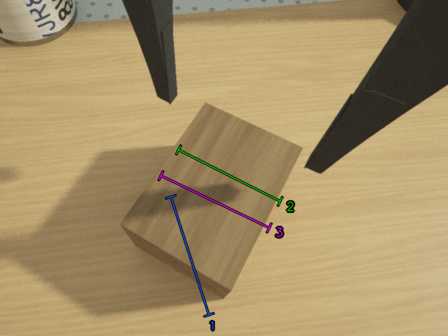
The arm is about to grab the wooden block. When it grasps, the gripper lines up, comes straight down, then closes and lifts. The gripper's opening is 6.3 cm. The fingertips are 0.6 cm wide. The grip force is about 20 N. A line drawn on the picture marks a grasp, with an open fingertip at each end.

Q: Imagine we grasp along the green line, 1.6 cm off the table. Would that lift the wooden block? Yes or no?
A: Yes
